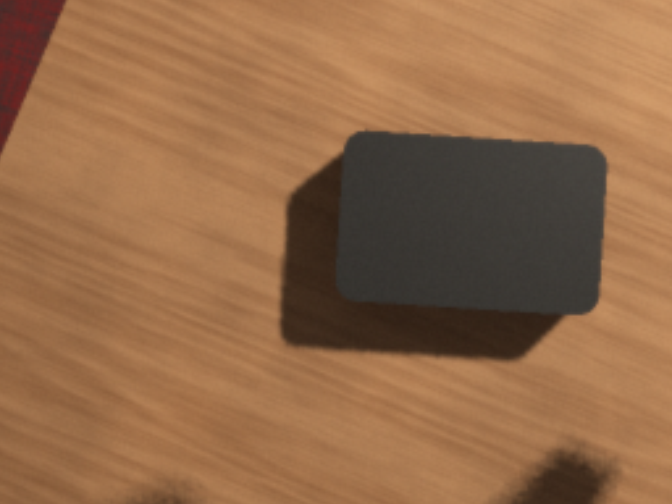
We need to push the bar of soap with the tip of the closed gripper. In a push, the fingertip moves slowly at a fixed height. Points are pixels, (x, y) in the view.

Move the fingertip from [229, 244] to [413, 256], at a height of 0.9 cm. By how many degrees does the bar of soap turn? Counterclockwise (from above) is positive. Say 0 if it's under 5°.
6
